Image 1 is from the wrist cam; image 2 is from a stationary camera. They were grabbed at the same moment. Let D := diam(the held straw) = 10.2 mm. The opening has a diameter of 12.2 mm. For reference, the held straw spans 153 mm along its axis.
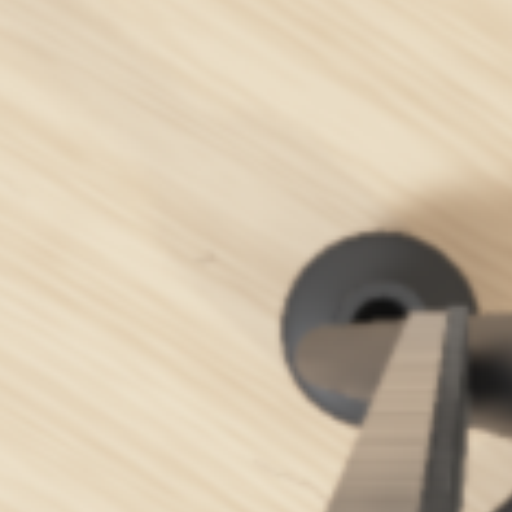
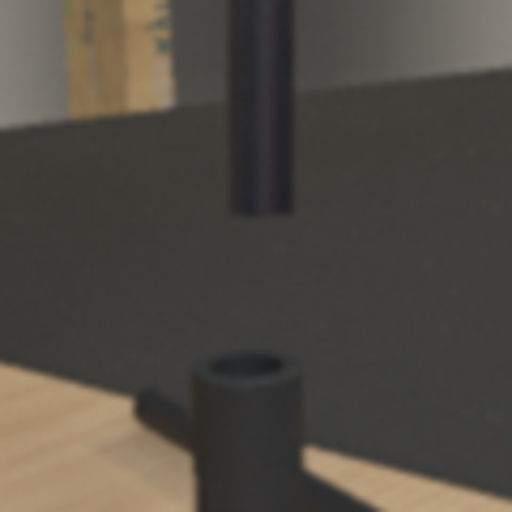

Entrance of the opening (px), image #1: (382, 329)
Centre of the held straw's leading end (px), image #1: (326, 357)
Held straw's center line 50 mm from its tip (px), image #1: (374, 361)
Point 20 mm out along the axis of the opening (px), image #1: (383, 328)
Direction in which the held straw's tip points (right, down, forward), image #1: [-0.28, 0.04, 0.96]
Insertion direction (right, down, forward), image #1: [-0.12, 0.04, 0.99]
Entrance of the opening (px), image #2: (245, 365)
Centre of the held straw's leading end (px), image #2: (260, 213)
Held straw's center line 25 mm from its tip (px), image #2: (260, 46)
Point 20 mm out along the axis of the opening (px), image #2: (242, 245)
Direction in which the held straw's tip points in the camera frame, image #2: [0.02, 0.97, 0.23]
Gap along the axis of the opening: 27.3 mm
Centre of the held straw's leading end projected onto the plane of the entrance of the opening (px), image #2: (264, 384)
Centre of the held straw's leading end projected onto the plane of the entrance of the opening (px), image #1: (331, 355)

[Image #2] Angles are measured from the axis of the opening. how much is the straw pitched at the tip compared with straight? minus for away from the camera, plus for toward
+9°

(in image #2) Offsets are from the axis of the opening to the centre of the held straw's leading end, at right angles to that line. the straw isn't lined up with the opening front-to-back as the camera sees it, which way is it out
forward, toward the camera

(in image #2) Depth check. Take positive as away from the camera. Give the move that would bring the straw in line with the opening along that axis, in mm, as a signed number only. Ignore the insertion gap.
+10.2

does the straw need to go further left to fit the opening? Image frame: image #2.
yes
